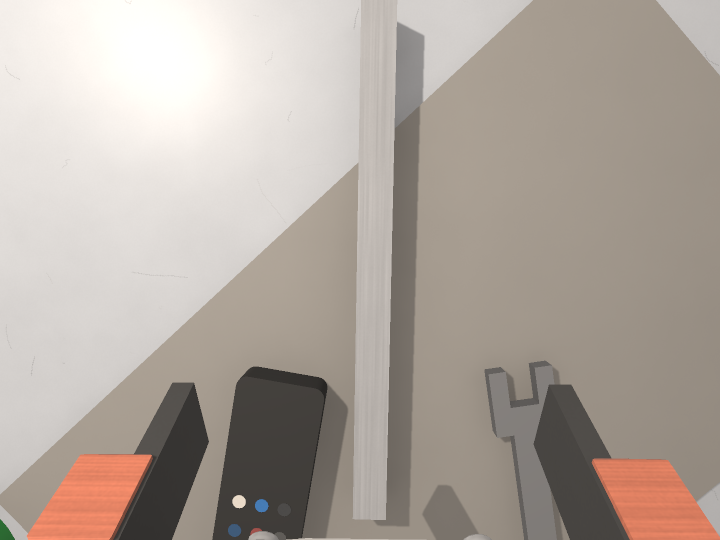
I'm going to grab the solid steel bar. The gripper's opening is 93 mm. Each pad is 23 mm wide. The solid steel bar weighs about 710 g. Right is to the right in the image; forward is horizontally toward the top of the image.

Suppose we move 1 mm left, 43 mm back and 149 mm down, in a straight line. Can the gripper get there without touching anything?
No

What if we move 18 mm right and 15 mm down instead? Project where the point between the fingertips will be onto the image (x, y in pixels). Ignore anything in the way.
(429, 393)

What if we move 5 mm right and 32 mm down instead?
(385, 376)

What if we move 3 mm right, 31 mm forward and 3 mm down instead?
(379, 300)

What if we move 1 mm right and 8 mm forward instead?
(374, 384)
